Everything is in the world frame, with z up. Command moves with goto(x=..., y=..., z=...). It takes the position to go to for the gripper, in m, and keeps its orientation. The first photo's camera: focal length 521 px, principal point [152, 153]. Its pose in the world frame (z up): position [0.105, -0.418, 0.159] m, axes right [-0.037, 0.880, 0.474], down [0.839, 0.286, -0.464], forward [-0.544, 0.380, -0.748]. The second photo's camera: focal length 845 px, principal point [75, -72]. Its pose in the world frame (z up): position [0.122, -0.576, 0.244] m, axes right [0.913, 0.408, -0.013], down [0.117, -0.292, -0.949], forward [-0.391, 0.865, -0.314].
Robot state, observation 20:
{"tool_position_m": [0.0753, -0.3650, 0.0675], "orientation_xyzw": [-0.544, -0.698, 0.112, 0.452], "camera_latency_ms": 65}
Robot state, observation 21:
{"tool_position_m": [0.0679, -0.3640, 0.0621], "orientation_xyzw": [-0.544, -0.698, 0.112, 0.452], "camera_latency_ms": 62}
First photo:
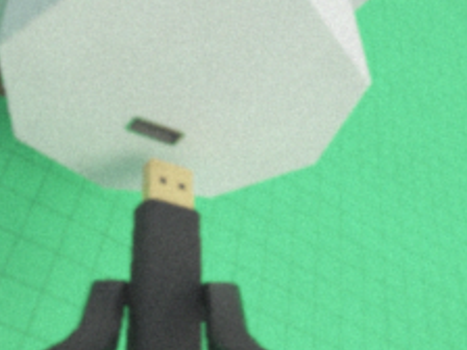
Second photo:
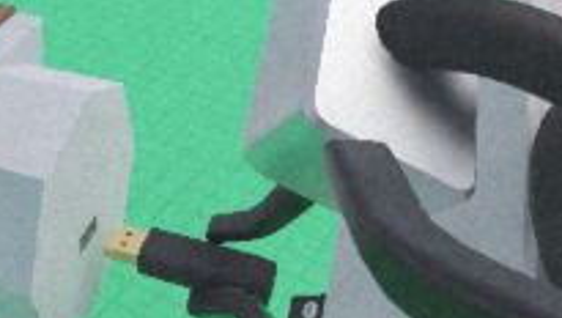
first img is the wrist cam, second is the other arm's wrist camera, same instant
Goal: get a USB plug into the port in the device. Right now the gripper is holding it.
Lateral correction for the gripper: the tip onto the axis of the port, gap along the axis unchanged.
goto(x=0.0679, y=-0.3715, z=0.0687)
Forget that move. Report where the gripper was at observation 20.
[0.0753, -0.3650, 0.0675]
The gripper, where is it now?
[0.0679, -0.3640, 0.0621]
